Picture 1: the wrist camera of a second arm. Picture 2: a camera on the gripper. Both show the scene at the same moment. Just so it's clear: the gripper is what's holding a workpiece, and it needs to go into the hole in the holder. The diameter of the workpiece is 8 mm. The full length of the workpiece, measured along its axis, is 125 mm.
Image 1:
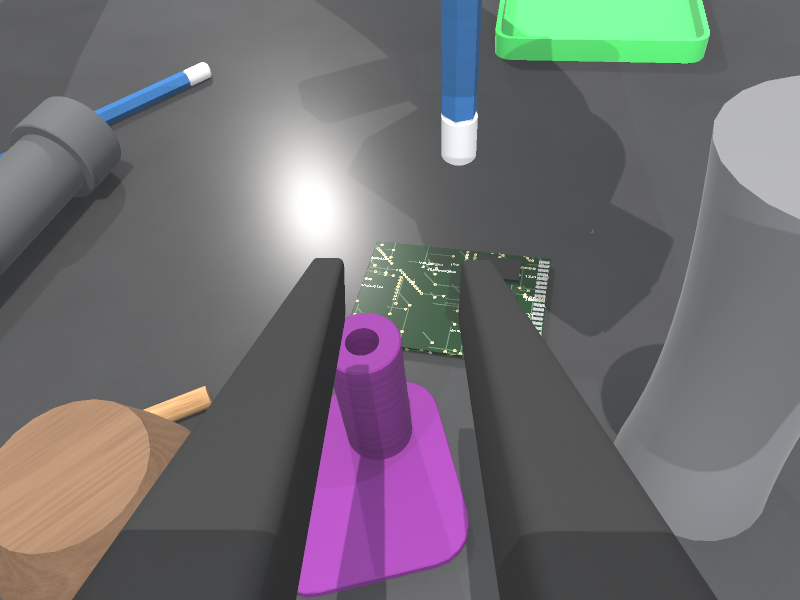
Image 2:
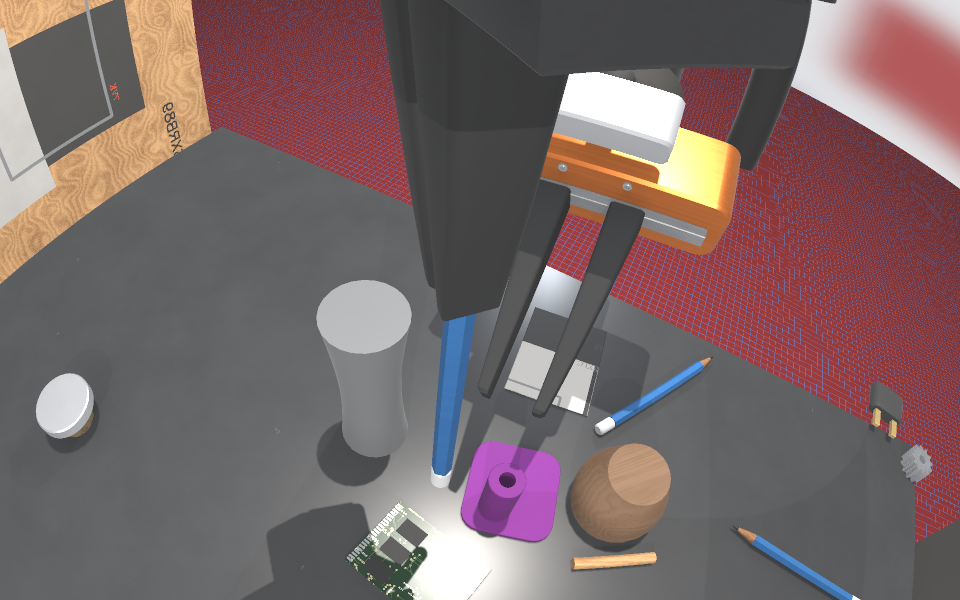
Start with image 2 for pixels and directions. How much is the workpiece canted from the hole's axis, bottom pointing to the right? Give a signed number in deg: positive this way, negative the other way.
1
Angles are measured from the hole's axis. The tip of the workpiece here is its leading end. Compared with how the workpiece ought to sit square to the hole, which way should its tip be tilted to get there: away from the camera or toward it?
Away from the camera
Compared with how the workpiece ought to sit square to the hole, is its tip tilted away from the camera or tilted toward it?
Toward it
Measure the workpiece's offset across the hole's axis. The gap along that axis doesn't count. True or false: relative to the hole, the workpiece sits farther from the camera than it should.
False
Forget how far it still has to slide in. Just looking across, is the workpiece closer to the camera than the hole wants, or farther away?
closer
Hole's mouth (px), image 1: [362, 341]
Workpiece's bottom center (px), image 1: [458, 157]
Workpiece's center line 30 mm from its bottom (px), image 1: [461, 36]
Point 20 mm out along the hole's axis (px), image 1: [351, 286]
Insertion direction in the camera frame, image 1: [0.07, 0.65, 0.76]
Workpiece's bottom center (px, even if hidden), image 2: [440, 480]
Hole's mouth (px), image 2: [507, 479]
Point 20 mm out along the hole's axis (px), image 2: [515, 464]
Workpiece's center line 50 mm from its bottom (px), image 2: [447, 419]
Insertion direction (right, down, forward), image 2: [-0.13, 0.68, 0.73]
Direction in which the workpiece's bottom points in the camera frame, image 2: [-0.12, 0.71, 0.70]
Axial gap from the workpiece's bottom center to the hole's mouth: 33 mm
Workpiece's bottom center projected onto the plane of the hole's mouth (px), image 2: [436, 504]
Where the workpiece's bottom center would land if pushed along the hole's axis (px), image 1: [460, 257]
